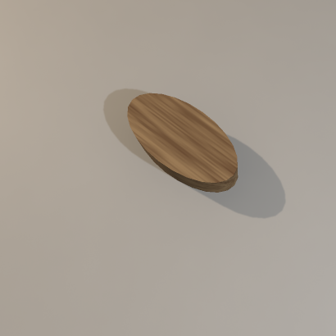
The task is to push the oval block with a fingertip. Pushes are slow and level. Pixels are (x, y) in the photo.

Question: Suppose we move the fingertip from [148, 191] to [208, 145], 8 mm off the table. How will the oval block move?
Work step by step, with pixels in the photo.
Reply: In the photo, it goes mostly right.
The center of mass is at [183, 142].
The push's line passes below the center of mass.
Pushing right, below the center of mass, turns it counterclockwise.
Answer: It slides, and turns counterclockwise by about 50° (seen from above).
